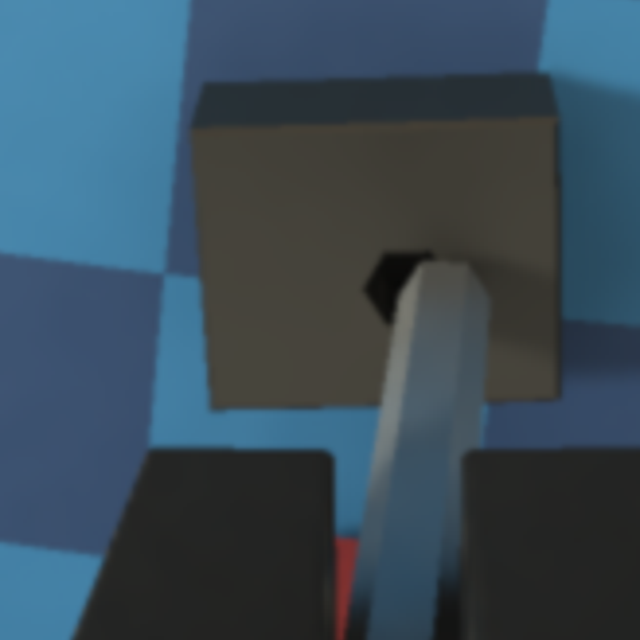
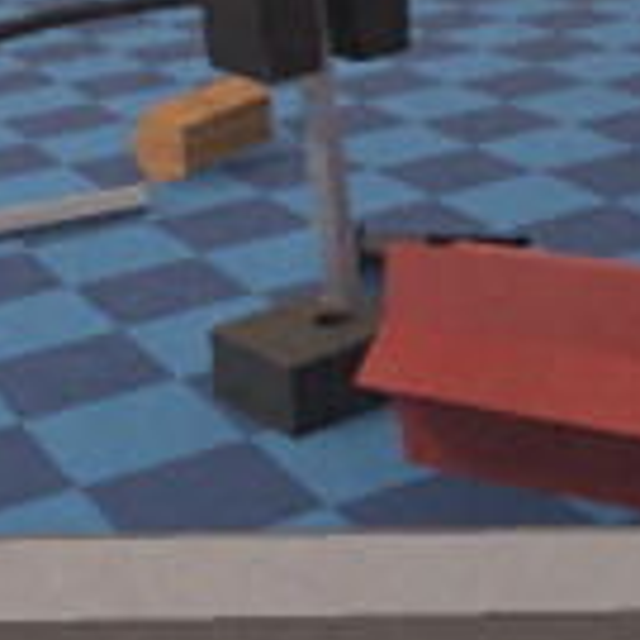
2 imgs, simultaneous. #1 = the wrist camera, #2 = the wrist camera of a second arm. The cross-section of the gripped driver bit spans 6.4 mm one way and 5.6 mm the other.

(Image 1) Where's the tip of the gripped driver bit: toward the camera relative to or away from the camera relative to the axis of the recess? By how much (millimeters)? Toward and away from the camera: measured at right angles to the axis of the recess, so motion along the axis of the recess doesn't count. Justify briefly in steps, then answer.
Image 1: tip at [445, 295], recess at [408, 288]
Image 2: tip at [344, 303], recess at [332, 319]
Let g be the gap along the axis, d the offset away from image 1's camera, and s the offset to the right in image 1
s ≈ 2.6 mm
In image 1 it looks 0.6 mm out along the axis: 0.4 g + 0.92 d - 0.02 s = 0.6
In image 2 it looks 2.3 mm out along the axis: 0.94 g - 0.29 d + 0.2 s = 2.3
Solving: g = 1.9 mm, d = -0.1 mm
=> 0.1 mm toward

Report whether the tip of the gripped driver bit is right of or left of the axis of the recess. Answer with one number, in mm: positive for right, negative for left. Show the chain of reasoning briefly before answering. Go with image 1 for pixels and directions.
Tip at [445, 295], recess at [408, 288]
Gap along the axis ≈ 1.8 mm
Pushed straight in, it lands at [444, 285]
Its miss has a component of 36.1 px right
Scale that way ≈ 13.92 px/mm
Offset = 36.1 / 13.92 = 2.6 mm
=> 2.6

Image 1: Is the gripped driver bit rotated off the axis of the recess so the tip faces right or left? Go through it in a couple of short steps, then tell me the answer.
Tip at [445, 295]
30 mm back along its center line: [419, 512]
If it were straight, that would be at [456, 502]
The difference has a component of 36.7 px left
At about 17.43 px/mm, that's 36.7 / 17.43 = 2.1 mm
Its tail end leans asin(2.1 / 30) = 4° that way, so its tip points right
=> Right

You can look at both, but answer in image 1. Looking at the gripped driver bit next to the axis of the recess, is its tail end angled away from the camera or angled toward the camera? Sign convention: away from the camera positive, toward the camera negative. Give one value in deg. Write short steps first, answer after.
Tip at [445, 295]
30 mm back along its center line: [419, 512]
If it were straight, that would be at [456, 502]
The difference has a component of 9.6 px away from the camera
At about 14.92 px/mm, that's 9.6 / 14.92 = 0.6 mm
Its tail end leans asin(0.6 / 30) = 1° that way, so its tip points toward the camera
=> 1
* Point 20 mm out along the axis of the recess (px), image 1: [409, 413]
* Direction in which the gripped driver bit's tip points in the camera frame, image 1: [0.07, -0.23, 0.97]
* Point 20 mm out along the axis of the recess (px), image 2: [322, 192]
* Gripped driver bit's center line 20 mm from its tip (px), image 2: [328, 179]
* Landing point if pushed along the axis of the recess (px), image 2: [345, 314]
